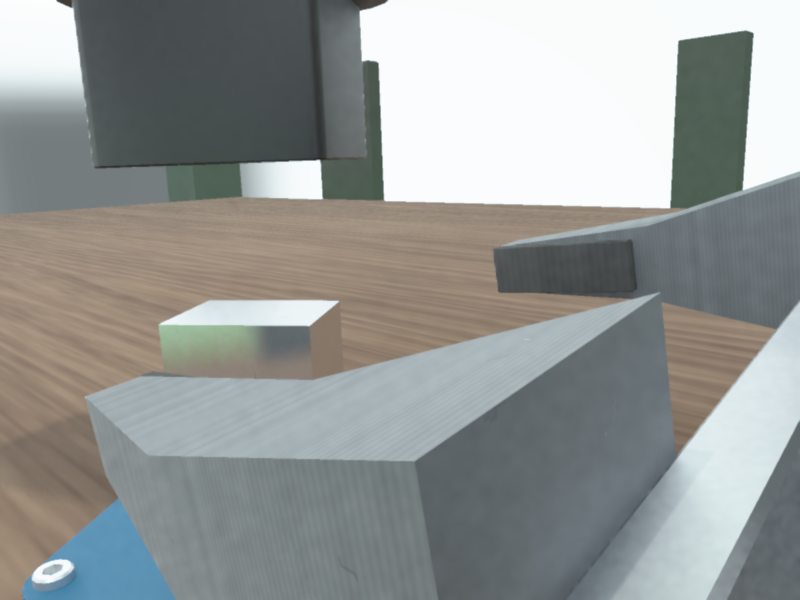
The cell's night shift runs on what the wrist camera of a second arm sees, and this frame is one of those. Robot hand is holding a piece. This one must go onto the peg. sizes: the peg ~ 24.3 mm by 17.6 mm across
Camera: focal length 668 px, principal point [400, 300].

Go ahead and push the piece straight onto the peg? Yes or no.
Yes. It's lined up and straight, so guide it straight on.

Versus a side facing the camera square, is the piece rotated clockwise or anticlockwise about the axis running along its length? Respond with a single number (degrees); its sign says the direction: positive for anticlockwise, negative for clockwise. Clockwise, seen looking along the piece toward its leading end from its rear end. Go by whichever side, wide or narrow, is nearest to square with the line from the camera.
-23
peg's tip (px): [254, 311]
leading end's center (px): [242, 163]
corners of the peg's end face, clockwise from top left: [158, 324], [209, 300], [339, 300], [309, 325]
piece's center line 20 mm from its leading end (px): [230, 27]
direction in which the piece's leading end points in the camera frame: [0.04, 0.98, 0.21]
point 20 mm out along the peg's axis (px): [244, 188]
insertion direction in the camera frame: [0.04, 0.98, 0.21]

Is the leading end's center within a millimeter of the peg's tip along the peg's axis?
no
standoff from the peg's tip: 23.9 mm
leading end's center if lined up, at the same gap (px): [242, 163]
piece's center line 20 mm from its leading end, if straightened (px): [230, 27]
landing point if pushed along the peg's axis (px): [254, 311]
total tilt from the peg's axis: 0°
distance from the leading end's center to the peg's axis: 0.0 mm
